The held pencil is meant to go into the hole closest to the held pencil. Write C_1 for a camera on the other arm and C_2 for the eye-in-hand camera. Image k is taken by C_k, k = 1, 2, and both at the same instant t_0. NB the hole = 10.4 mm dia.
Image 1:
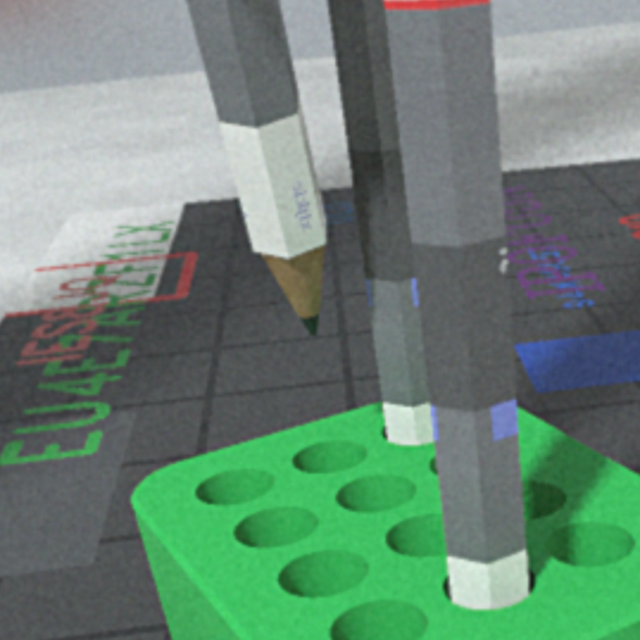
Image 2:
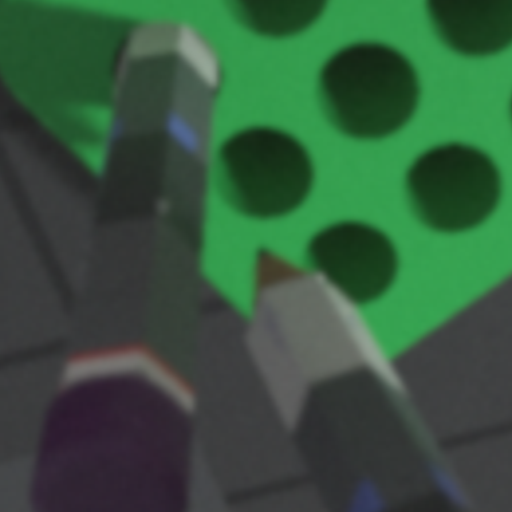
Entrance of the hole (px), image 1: (330, 456)
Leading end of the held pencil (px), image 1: (313, 333)
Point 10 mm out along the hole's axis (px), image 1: (317, 387)
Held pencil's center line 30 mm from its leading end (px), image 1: (255, 91)
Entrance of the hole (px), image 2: (263, 173)
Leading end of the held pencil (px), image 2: (261, 251)
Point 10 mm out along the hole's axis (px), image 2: (262, 220)
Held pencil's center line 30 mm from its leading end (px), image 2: (356, 427)
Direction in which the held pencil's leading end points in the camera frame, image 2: [-0.35, -0.56, 0.75]
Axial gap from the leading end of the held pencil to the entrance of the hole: 17 mm
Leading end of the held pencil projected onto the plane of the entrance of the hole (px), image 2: (262, 168)
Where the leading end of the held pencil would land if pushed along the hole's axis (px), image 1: (334, 456)

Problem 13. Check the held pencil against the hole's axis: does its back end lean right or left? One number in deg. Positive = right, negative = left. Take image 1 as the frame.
-3

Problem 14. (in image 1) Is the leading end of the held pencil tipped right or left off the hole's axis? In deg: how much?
Right, 3°

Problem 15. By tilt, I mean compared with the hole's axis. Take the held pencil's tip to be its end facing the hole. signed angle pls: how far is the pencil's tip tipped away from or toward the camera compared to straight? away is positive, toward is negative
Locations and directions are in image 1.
+14°

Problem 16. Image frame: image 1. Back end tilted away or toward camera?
toward

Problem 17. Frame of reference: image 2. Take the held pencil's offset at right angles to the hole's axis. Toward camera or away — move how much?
1 mm away from the camera.
